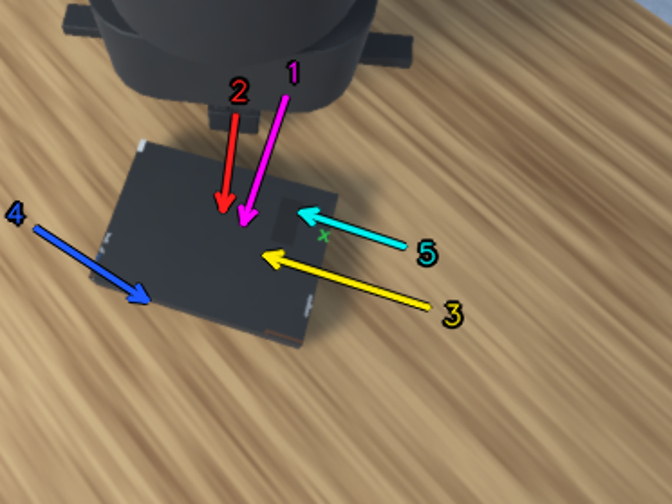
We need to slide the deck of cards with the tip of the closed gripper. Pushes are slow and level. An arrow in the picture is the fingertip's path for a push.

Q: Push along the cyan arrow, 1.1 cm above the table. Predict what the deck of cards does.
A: It slides, and turns counterclockwise by about 15° (seen from above).
